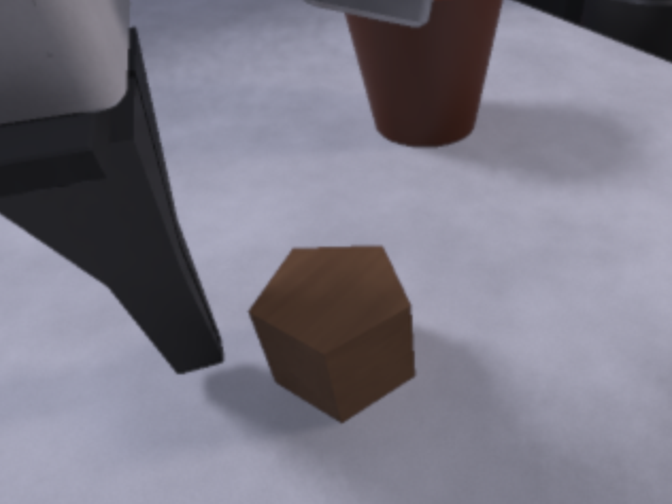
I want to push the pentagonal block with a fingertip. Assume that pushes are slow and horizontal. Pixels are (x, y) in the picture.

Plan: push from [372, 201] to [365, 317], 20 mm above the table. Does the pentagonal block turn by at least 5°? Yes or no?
Yes
